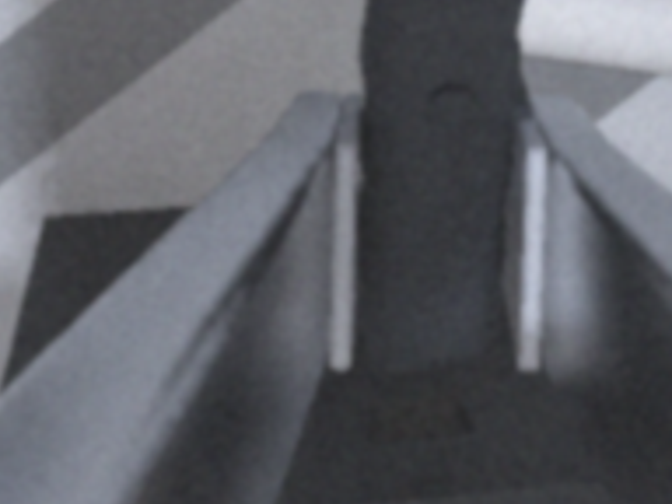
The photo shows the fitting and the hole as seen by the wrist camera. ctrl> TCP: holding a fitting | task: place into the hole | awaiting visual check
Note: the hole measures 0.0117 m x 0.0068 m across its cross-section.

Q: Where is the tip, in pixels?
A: [424, 345]
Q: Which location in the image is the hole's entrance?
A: [418, 417]
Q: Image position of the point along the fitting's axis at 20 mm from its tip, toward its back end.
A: [432, 206]
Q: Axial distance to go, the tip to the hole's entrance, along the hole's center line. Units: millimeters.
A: 9.9 mm
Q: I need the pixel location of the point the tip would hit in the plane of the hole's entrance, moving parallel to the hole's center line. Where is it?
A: [424, 425]
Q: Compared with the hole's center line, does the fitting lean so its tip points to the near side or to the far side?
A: far side
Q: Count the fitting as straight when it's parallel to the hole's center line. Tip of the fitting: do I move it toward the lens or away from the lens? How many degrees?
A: Toward the lens, 15.1°
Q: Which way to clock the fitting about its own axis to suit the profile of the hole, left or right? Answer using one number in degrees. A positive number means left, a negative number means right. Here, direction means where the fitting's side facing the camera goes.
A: +1.6
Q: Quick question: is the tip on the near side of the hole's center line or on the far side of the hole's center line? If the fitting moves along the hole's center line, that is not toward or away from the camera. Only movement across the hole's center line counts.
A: near side
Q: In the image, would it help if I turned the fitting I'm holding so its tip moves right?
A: Yes
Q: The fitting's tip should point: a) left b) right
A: b
